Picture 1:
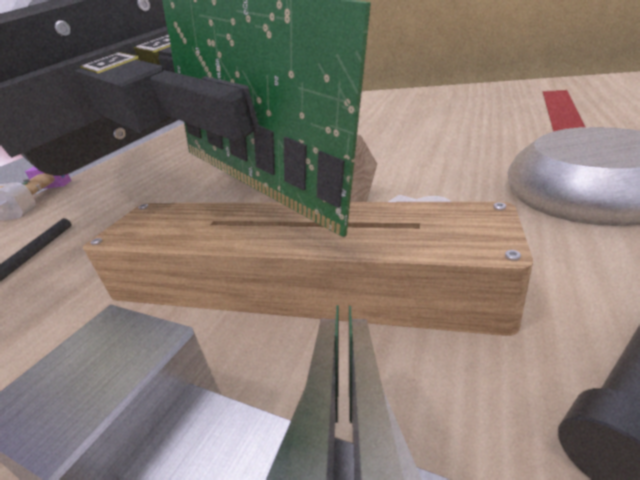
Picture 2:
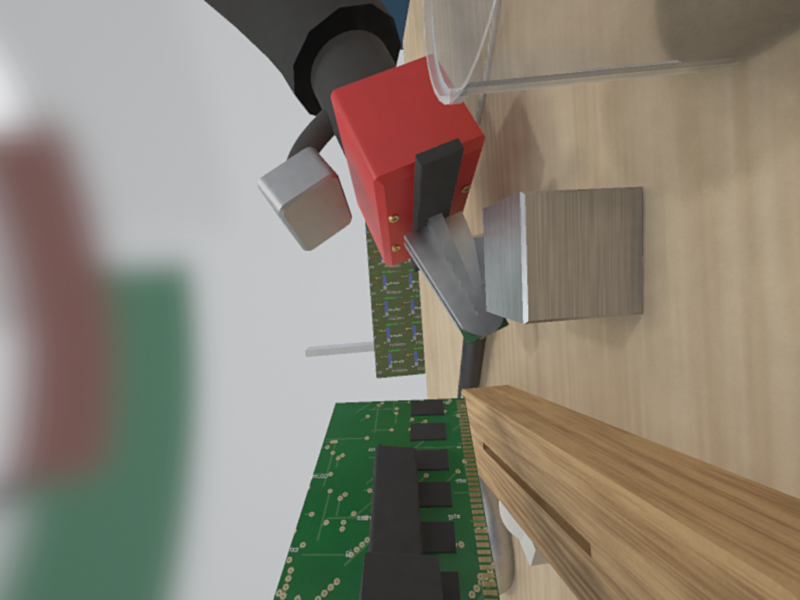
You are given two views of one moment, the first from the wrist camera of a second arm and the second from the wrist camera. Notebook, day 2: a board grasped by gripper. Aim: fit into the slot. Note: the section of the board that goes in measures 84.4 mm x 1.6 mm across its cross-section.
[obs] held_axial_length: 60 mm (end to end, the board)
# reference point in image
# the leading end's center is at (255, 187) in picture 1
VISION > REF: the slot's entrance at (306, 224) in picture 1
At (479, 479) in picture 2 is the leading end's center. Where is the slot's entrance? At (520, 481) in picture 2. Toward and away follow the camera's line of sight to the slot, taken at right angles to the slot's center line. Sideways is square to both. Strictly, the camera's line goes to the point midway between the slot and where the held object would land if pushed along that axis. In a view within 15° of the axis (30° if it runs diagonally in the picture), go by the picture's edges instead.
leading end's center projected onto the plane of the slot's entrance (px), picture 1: (266, 235)
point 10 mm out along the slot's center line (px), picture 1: (302, 201)
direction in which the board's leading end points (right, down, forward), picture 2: [0.99, -0.06, -0.09]
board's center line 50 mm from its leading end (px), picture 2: (337, 482)
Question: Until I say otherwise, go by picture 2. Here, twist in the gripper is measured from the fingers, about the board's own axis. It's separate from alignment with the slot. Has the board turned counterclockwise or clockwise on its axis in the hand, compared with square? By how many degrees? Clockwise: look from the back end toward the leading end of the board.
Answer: clockwise, 1°
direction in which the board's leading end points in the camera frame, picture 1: [-0.04, 0.81, 0.59]
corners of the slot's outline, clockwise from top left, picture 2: (482, 441), (590, 543), (591, 558), (483, 449)
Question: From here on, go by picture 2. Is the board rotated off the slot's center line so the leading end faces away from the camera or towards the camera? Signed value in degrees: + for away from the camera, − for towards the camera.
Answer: -9
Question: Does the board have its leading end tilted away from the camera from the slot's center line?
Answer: no
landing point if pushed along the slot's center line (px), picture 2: (534, 472)
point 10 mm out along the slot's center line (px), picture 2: (495, 485)
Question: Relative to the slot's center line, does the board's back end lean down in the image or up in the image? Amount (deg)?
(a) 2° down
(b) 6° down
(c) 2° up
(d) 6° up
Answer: d
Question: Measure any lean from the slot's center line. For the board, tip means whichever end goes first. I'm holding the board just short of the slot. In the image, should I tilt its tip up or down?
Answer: Up
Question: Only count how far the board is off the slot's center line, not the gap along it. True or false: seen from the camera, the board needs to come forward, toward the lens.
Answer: False
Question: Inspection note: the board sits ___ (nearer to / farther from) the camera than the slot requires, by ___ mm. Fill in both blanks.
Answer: Nearer to, 16.1 mm
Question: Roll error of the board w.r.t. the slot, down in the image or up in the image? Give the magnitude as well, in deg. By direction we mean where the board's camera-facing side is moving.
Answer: down, 28°
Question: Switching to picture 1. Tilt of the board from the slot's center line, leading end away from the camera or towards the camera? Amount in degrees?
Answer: away, 6°
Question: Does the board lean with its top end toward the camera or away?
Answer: toward
